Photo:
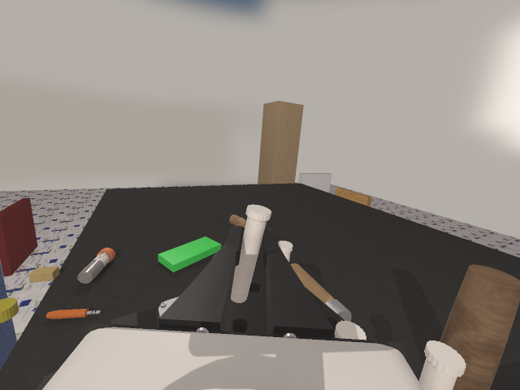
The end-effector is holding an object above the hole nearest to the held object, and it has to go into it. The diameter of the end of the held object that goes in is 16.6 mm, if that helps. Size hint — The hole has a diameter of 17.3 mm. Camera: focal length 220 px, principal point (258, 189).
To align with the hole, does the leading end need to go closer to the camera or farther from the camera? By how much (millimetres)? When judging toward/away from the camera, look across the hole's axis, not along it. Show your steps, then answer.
Leading end at (237, 296), hole at (240, 325)
Gap along the axis ≈ 35.7 mm
Pushed straight in, it lands at (235, 328)
Its miss has a component of 3.4 px closer to the camera
Scale that way ≈ 0.86 px/mm
Offset = 3.4 / 0.86 = 4.0 mm
Answer: 4.0 mm farther
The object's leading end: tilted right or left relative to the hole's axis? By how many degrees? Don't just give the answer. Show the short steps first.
Leading end at (237, 296)
50 mm back along its center line: (249, 249)
If it were straight, that would be at (241, 247)
The difference has a component of 8.6 px right
At about 1.15 px/mm, that's 8.6 / 1.15 = 7.5 mm
Its back end leans asin(7.5 / 50) = 9° that way, so its leading end points left
Answer: 9° left
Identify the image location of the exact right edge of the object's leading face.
(245, 298)
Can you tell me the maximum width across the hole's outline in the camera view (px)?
18
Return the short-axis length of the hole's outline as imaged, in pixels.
15
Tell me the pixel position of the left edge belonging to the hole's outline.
(231, 325)
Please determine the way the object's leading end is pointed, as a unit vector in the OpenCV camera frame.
[-0.22, 0.94, 0.25]
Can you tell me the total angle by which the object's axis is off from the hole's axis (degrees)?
9
